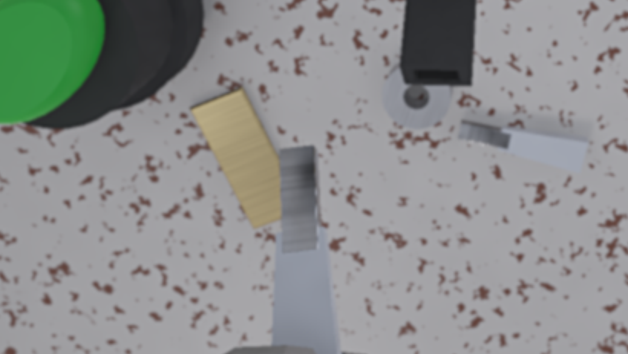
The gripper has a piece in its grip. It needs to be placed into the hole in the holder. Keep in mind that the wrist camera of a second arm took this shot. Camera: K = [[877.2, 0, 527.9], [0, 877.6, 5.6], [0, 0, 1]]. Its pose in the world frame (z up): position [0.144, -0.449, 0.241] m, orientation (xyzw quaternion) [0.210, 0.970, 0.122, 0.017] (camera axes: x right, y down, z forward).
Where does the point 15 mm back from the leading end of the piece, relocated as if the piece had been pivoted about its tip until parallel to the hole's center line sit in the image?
[284, 252]
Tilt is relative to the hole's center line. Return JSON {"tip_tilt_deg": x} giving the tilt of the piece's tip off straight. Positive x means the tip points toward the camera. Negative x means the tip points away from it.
{"tip_tilt_deg": 3}
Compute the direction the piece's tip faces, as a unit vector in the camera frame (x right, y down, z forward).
[-0.13, -0.93, 0.36]
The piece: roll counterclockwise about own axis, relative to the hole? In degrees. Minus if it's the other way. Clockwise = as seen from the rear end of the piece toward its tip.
-1
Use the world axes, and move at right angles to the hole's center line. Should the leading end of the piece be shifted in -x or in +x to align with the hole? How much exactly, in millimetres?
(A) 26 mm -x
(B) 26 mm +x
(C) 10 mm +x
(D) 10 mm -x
A
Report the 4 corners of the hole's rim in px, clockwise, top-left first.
[413, 70], [457, 71], [459, 81], [416, 80]
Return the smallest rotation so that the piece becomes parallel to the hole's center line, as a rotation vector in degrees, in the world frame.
[6, 3, -7]
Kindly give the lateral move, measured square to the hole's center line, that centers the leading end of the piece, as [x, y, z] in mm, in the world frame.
[-26.2, -4.1, 18.6]
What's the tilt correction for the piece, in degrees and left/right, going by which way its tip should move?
10° right
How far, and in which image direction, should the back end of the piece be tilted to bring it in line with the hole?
10° to the left
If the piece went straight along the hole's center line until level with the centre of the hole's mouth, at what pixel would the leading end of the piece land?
[301, 129]
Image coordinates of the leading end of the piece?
[298, 148]
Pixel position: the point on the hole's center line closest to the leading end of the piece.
[435, 98]
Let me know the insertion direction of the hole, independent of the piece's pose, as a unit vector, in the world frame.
[-0.35, -0.69, -0.64]
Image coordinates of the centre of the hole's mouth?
[436, 76]
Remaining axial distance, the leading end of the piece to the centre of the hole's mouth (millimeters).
3 mm
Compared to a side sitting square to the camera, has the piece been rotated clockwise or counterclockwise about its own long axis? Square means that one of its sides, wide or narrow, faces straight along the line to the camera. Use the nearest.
counterclockwise
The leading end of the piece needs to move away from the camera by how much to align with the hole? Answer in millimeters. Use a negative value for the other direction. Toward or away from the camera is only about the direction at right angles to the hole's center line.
-27
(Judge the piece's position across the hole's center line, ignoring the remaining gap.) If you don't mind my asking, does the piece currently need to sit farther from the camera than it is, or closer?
closer
